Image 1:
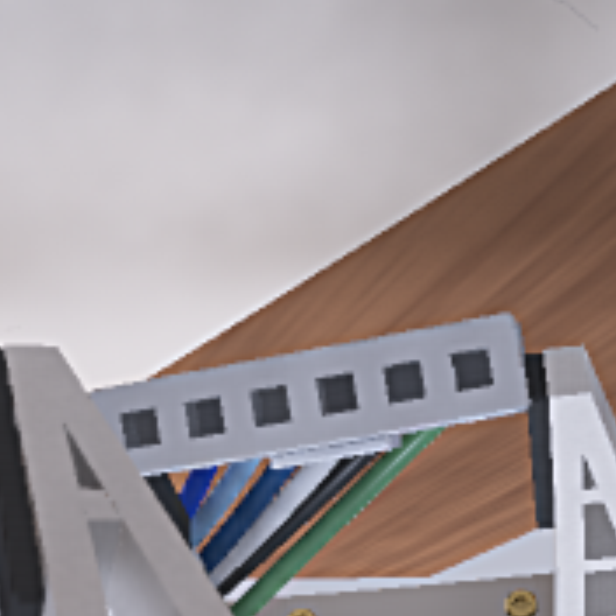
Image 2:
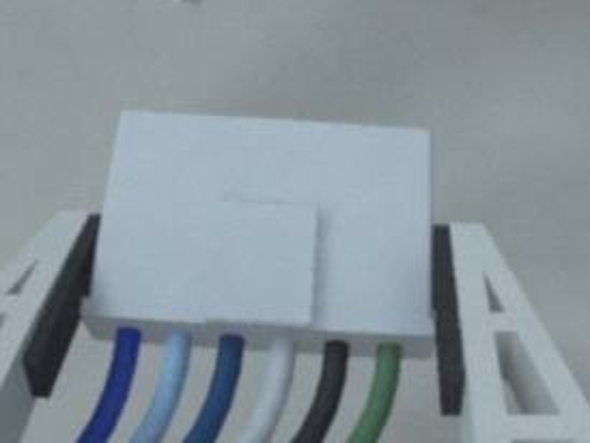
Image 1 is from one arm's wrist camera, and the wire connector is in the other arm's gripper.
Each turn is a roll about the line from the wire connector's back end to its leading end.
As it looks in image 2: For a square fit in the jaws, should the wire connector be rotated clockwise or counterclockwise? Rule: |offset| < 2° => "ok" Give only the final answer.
Counterclockwise

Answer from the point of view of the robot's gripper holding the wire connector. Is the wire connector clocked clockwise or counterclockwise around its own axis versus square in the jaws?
Clockwise
